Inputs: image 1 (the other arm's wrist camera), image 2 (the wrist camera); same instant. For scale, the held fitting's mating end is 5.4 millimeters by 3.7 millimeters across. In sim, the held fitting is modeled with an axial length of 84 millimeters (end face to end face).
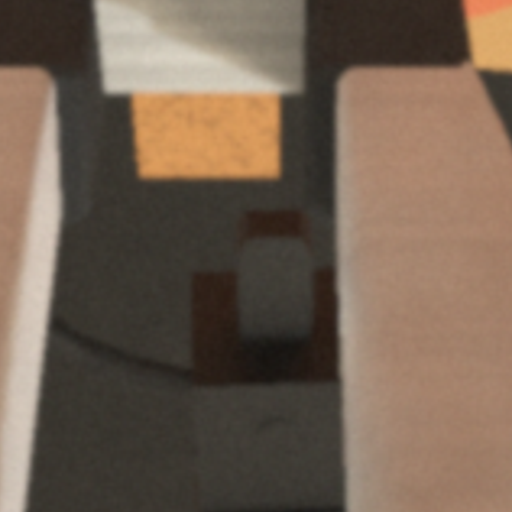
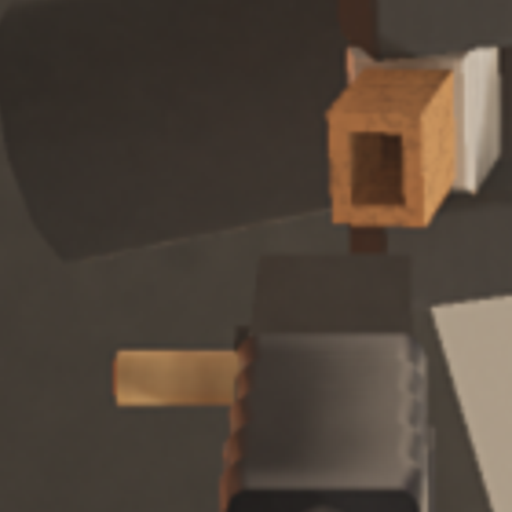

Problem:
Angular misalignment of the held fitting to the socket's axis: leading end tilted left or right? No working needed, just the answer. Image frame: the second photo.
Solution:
Left
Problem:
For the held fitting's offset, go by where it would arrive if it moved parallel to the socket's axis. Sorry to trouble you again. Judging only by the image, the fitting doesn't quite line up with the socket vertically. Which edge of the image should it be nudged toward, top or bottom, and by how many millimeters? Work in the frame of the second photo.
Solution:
Top, 4.3 mm
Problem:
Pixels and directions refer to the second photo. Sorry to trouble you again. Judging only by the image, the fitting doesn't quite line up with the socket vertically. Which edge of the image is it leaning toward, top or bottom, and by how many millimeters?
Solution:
Bottom, 4.3 mm
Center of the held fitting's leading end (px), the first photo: (273, 224)
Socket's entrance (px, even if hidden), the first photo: (209, 126)
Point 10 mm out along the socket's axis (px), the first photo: (212, 197)
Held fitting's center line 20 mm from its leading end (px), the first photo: (275, 390)
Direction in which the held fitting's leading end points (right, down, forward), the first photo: [-0.01, -0.72, -0.70]
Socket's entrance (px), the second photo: (376, 169)
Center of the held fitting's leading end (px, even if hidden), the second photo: (339, 280)
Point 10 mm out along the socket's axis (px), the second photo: (348, 208)
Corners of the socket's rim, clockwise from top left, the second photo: (347, 131), (402, 133), (405, 207), (351, 205)
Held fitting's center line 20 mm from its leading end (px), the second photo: (334, 378)
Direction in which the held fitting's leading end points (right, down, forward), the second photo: [0.00, -0.44, 0.90]
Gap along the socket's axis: 14.0 mm
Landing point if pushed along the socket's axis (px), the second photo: (379, 221)
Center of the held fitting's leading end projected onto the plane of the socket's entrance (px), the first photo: (273, 127)
